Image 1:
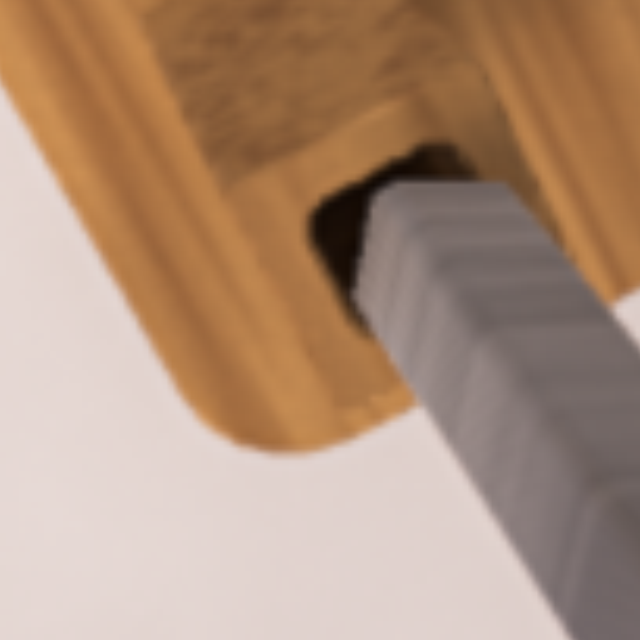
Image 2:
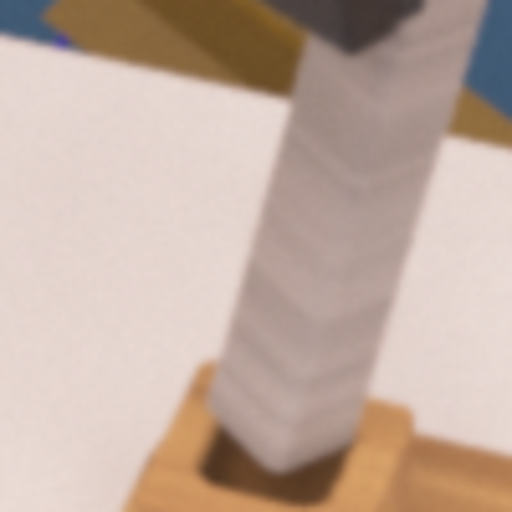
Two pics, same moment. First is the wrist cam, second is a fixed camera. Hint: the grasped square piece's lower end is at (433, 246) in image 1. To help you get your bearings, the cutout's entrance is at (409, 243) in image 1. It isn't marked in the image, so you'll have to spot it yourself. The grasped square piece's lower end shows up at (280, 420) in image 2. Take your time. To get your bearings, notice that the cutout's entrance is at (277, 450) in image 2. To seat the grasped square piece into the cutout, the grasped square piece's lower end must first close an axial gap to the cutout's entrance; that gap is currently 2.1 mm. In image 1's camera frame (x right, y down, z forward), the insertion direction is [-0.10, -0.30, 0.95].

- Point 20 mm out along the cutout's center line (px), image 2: (287, 245)
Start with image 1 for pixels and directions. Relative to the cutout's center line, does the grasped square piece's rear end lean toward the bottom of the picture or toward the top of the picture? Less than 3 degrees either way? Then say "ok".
Down
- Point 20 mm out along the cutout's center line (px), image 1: (515, 397)
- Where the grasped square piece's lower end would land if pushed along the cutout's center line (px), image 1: (423, 233)
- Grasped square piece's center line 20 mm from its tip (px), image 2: (337, 223)
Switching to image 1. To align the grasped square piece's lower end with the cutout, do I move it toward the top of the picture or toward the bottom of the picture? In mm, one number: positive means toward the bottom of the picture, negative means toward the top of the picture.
0.6
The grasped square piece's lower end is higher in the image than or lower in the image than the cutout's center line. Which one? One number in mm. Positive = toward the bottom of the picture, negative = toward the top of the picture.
-0.6
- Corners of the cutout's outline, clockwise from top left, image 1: (299, 215), (449, 135), (517, 270), (370, 347)
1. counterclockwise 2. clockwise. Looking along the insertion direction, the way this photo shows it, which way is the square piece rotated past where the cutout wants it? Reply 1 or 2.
2
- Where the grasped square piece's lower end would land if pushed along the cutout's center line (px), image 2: (279, 441)
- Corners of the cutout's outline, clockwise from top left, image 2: (233, 393), (360, 423), (322, 509), (192, 477)
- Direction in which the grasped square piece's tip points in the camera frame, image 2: [-0.17, 0.80, 0.58]
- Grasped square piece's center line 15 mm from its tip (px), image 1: (538, 391)
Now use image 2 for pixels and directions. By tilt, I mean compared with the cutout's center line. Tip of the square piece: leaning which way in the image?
Left
